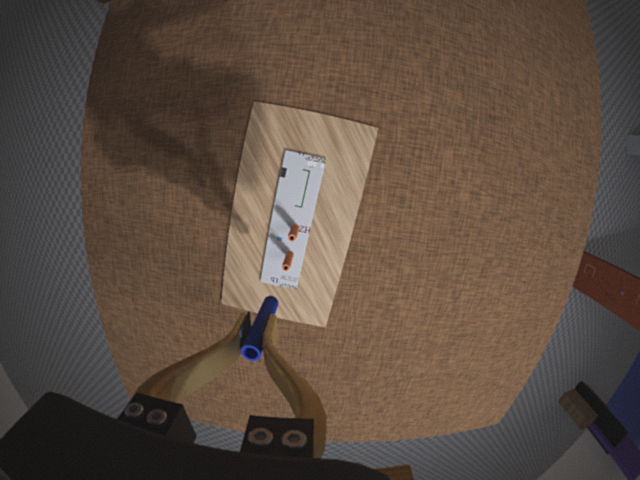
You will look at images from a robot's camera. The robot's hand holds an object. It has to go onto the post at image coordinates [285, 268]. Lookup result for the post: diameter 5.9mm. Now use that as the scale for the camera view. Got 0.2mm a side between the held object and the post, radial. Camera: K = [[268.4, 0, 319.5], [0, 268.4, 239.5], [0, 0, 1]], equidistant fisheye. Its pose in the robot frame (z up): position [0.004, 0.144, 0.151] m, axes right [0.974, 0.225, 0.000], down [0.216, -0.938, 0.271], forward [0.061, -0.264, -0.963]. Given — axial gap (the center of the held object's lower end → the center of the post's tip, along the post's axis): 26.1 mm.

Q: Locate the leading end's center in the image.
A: [271, 302]
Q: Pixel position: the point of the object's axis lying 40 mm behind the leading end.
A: [253, 345]
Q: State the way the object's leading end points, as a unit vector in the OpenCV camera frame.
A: [0.03, -0.27, 0.96]
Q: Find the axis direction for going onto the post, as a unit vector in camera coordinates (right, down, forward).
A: [0.00, -0.27, 0.96]
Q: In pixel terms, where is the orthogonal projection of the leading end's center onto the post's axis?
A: [279, 285]
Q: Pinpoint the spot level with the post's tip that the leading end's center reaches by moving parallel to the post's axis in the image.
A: [277, 282]
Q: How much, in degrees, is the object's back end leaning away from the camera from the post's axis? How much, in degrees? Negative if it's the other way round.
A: 1
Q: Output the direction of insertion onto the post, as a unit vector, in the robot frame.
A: [0.00, 0.00, -1.00]
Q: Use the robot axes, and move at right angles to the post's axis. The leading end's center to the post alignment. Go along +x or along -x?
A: +x
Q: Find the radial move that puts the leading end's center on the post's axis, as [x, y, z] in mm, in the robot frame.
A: [3.1, 11.4, 0.0]
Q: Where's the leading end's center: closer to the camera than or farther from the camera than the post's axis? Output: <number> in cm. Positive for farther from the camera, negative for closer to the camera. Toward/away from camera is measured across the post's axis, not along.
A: 1.2
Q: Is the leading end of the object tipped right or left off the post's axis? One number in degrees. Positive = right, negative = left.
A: 2
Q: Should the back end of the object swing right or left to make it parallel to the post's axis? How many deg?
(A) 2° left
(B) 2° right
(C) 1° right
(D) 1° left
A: B
